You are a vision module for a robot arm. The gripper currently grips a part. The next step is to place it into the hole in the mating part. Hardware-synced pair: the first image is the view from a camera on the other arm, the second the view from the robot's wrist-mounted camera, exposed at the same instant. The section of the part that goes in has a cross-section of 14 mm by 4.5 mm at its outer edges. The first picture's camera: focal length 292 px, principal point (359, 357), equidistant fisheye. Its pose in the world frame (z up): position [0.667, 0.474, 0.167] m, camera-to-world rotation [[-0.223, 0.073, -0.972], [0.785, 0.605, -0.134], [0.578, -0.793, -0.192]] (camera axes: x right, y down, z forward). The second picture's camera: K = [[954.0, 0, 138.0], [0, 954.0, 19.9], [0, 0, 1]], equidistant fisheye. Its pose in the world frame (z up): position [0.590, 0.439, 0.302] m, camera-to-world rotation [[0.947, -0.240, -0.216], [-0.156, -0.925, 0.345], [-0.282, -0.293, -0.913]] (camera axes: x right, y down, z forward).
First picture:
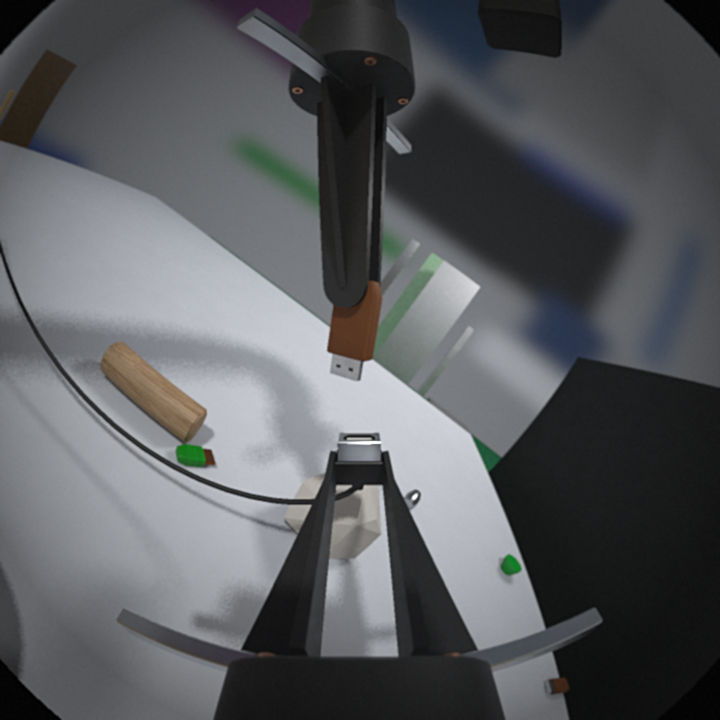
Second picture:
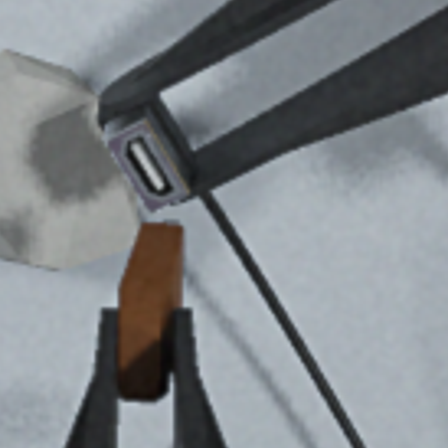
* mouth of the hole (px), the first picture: (359, 437)
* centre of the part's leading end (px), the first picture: (345, 376)
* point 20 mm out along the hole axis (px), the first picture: (359, 396)
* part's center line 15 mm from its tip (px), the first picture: (351, 342)
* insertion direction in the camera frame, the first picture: [0.00, 0.98, 0.22]
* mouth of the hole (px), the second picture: (147, 168)
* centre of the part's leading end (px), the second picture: (166, 255)
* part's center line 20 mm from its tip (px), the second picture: (154, 299)
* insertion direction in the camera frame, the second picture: [0.01, -0.25, 0.97]
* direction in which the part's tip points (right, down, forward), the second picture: [0.12, -0.13, 0.98]
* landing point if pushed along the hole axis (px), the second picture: (164, 188)
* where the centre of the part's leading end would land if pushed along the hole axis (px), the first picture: (346, 438)
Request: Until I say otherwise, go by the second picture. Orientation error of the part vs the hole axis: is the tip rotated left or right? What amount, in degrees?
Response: 6° right
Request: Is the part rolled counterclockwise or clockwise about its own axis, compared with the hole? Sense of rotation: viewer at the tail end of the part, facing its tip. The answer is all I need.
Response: clockwise
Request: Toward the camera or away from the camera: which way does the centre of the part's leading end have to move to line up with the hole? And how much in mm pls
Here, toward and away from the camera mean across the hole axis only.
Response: 5 mm toward
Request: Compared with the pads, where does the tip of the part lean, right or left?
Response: right
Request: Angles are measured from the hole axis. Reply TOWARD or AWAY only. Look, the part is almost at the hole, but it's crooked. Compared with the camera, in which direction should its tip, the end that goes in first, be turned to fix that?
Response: TOWARD
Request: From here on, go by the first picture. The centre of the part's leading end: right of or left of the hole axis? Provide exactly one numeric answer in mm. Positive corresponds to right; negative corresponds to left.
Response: -6
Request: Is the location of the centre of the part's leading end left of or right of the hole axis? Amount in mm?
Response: 6 mm left
